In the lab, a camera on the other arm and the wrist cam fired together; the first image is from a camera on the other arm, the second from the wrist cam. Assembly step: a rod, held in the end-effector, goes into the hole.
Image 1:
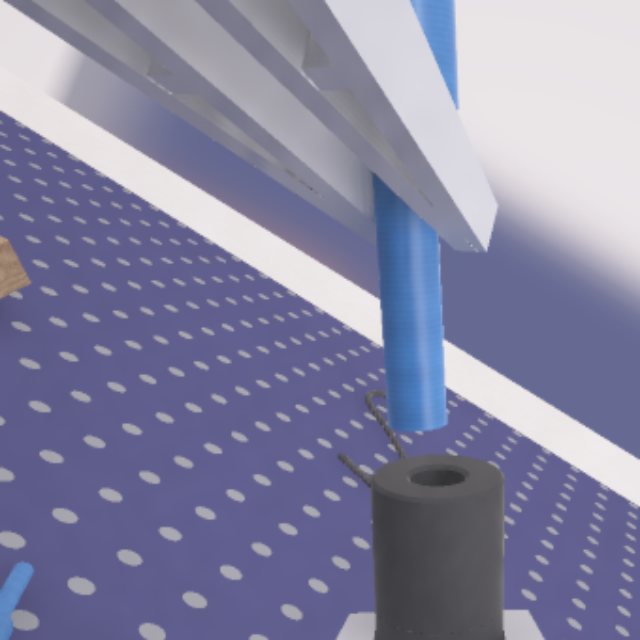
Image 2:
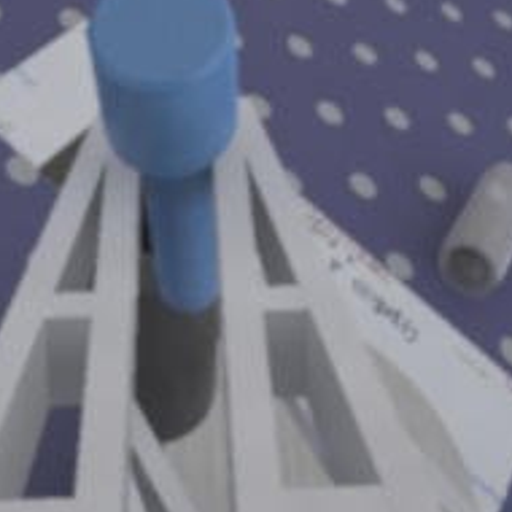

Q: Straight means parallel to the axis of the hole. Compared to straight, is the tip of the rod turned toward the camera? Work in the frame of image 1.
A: Yes
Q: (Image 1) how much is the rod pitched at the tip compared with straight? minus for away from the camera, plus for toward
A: +3°
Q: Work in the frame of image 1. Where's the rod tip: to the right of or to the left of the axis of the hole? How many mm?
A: Left, 2.0 mm
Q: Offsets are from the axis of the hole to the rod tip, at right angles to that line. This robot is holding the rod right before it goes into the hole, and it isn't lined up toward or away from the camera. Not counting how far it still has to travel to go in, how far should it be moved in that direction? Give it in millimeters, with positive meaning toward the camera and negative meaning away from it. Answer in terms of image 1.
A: -10.7 mm
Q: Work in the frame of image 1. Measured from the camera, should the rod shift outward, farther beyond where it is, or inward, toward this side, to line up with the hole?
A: Outward
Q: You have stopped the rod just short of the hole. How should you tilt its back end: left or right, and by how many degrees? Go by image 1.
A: Right, 2°
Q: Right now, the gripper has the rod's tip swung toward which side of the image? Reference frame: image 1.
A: Right
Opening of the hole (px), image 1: (437, 474)
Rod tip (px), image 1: (417, 423)
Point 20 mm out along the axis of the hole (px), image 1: (435, 292)
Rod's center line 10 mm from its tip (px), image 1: (411, 318)
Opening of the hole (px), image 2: (152, 221)
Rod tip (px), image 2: (189, 281)
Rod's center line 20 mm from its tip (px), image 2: (177, 170)
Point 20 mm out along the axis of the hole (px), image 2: (148, 120)
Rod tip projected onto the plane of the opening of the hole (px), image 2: (189, 321)
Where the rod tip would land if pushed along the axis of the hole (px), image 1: (419, 512)
